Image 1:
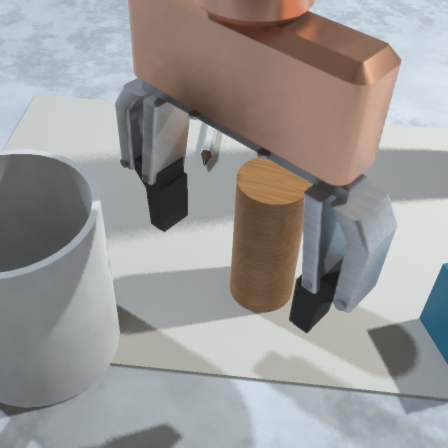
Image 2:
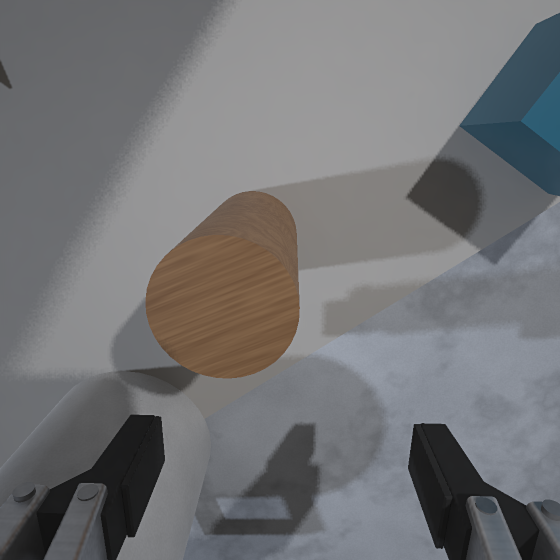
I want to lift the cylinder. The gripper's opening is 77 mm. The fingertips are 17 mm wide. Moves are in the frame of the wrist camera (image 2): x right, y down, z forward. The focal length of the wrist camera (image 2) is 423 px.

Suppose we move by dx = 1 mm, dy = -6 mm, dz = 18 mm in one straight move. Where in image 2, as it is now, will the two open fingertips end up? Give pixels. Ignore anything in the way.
(179, 402) and (396, 408)

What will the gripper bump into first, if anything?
Nothing
